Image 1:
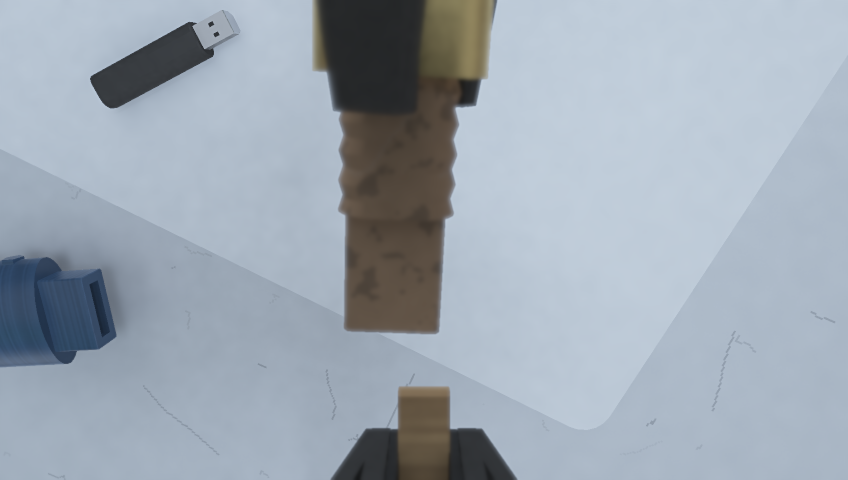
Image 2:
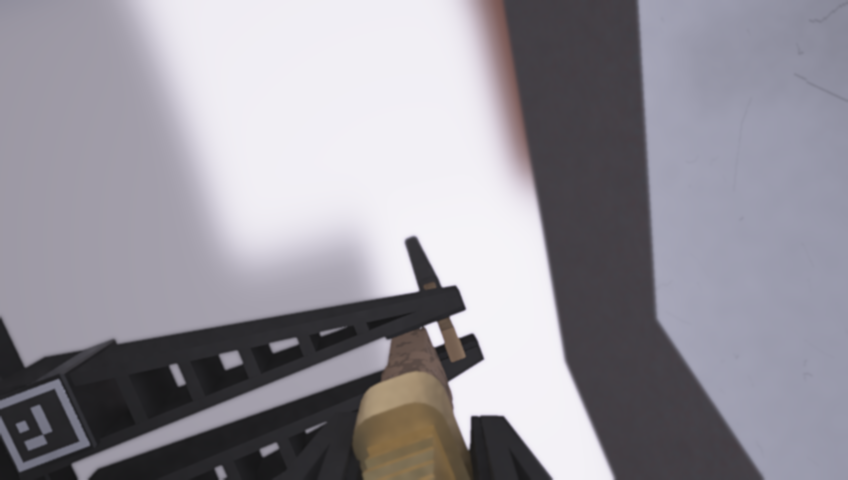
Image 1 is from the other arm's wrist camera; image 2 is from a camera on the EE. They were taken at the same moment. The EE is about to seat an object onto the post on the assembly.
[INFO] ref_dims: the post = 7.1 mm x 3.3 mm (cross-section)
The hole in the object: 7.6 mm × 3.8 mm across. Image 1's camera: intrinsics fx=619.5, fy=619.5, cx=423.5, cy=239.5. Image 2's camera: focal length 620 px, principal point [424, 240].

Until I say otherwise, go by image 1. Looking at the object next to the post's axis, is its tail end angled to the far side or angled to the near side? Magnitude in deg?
5.4 degrees to the near side

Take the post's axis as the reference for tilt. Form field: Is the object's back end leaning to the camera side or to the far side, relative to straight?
The back end leans 5.4° to the camera side.

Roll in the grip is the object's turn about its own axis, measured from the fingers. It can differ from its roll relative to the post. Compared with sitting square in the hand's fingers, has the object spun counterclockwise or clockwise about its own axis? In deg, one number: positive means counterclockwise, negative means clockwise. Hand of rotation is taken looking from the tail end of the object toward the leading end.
21.9

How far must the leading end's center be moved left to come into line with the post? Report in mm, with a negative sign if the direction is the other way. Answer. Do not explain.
-4.0

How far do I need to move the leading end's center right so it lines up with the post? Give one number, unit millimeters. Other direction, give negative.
4.0

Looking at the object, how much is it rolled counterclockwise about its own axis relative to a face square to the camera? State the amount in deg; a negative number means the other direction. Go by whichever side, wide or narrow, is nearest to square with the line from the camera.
-1.3

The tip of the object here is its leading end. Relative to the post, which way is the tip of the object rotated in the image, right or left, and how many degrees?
Left, 2.4 degrees

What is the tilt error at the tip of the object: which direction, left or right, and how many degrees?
Left, 2.4°

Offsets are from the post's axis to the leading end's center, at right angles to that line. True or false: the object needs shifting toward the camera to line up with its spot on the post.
False
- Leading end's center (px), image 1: [392, 321]
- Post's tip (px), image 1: [423, 391]
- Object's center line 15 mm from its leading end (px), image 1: [396, 200]
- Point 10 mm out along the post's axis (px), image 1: [423, 321]
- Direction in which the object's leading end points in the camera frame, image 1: [-0.04, 0.96, 0.26]
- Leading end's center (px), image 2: [418, 358]
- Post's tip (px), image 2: [453, 344]
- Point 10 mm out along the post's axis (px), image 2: [459, 359]
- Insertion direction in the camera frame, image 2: [-0.07, -0.12, 0.99]
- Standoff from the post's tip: 12.2 mm
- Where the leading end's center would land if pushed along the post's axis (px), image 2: [414, 340]
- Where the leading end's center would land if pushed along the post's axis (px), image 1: [393, 415]

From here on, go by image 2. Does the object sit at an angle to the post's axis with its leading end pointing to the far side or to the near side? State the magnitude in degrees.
2.9 degrees to the near side

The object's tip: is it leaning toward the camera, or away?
toward
